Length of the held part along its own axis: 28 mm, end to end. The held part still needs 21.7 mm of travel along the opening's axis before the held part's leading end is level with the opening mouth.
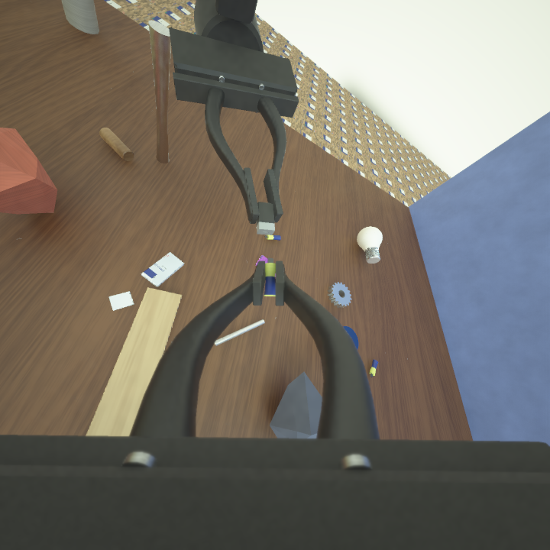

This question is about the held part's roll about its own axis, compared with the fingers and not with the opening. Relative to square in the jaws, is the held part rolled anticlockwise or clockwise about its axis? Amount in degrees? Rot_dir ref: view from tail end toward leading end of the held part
Can't tell exactly from this view: probably between 71° clockwise and 7° anticlockwise. I'd look again from closer, or from another side.
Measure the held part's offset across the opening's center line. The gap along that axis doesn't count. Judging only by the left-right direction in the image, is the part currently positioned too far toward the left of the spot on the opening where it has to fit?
No
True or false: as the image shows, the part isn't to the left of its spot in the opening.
True
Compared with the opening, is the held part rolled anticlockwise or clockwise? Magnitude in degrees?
Unclear from this view: somewhere between 59° clockwise and 19° anticlockwise. A closer look or another angle would help.
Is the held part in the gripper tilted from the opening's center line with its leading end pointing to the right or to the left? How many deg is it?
Right, 4°
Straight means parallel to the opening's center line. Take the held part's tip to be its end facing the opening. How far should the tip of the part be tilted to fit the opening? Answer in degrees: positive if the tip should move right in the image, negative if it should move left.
-4°
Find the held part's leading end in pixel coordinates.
[270, 258]
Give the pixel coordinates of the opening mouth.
[265, 232]
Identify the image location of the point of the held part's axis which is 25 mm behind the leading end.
[270, 291]
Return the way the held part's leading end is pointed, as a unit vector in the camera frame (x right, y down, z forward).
[0.01, -0.97, 0.25]
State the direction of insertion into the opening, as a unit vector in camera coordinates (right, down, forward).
[-0.06, -0.97, 0.23]
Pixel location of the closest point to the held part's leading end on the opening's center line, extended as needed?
[267, 258]
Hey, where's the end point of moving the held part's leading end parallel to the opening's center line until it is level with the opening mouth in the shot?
[269, 231]
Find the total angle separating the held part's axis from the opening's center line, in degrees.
4°
